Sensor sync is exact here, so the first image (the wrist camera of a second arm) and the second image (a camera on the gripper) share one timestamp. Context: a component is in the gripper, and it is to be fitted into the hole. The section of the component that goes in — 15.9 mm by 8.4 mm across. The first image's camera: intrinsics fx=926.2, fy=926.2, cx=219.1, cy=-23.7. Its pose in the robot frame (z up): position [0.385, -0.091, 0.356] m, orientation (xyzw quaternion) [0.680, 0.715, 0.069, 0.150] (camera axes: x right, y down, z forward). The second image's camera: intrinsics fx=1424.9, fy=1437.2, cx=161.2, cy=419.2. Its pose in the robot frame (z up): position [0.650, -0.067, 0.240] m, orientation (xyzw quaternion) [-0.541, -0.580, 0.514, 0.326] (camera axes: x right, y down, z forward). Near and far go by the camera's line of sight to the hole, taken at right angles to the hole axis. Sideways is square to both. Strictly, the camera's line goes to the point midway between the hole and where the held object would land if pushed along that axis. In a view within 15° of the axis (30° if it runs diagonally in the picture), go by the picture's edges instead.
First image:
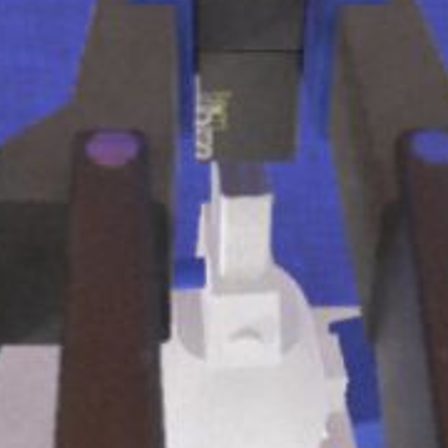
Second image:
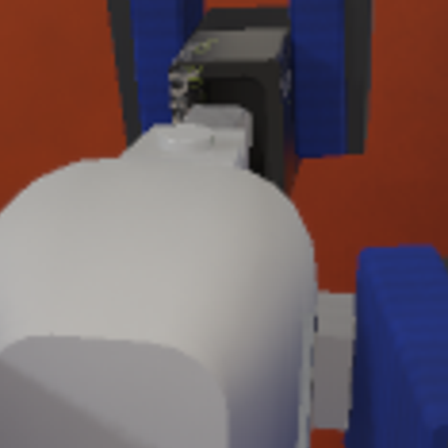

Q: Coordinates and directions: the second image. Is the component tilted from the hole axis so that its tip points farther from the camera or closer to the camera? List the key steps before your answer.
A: If it were straight, the component would be seen about 19° from end-on
It's seen about 21° from end-on
Its tail end leans 21 - 19 = 2° farther from the camera, so its tip points closer to the camera
So: Closer
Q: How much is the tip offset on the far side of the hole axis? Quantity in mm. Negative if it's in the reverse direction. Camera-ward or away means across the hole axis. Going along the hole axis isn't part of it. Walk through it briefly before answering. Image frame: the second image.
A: The second image: tip at (218,163), hole at (228,144)
The first image: tip at (241,164), hole at (242,116)
Let g be the gap along the axis, d the offset away from the second image's camera, and s the offset to the right in the second image
s ≈ -0.2 mm
In the second image it looks 2.7 mm out along the axis: 0.31 g + 0.95 d = 2.7
In the first image it looks 7.6 mm out along the axis: 0.81 g - 0.52 d - 0.29 s = 7.6
Solving: g = 9.2 mm, d = -0.2 mm
So: -0.2
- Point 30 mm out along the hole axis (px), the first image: (239,257)
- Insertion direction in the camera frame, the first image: [0.01, -0.88, -0.47]
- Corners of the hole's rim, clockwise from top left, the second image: (190,84), (259,81), (264,203), (197,204)
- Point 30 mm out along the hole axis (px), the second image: (196,216)
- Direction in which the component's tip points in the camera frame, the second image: [0.17, -0.49, 0.86]
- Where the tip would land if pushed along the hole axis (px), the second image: (227,143)
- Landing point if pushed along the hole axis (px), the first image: (242,117)
